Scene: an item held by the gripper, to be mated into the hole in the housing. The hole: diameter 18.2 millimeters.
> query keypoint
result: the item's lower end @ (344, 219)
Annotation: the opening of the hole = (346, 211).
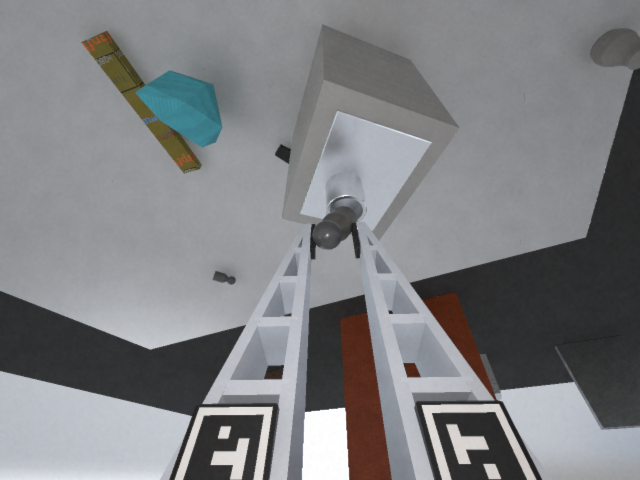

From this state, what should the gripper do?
Tilt the item's tail end 17° to the right and 30° away from the viewer, pivoting on its leading end. Shift the item 1.6 mm to the right. Then guide it straight in.
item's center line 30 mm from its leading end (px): (325, 237)
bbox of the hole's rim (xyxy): [329, 198, 363, 223]
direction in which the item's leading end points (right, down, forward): [0.35, -0.32, 0.88]
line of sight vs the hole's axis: 42°
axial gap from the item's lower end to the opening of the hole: 6.3 mm
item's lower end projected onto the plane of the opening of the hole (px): (343, 211)
